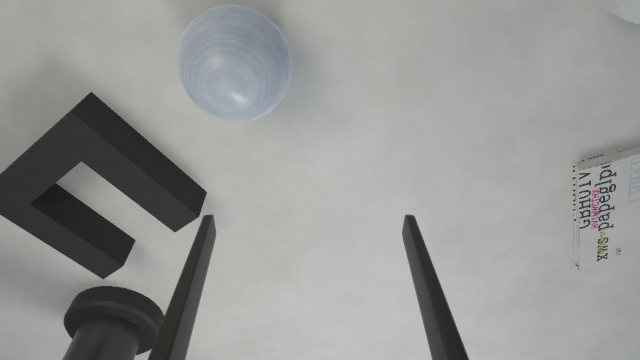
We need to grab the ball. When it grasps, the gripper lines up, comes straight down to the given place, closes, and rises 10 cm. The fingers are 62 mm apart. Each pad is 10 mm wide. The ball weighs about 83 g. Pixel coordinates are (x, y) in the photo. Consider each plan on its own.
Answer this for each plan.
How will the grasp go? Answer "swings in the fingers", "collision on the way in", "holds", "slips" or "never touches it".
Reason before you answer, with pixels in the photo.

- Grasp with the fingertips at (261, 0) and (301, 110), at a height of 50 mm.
Way in: clear.
The fingers overlap it by 2 mm from their tips.
They meet a corner or a slope.
That's too steep for friction to hold.
Answer: slips

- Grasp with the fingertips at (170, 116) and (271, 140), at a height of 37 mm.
Way in: clear.
Between the pads: nothing. They close 3 mm to the side of it.
Answer: never touches it
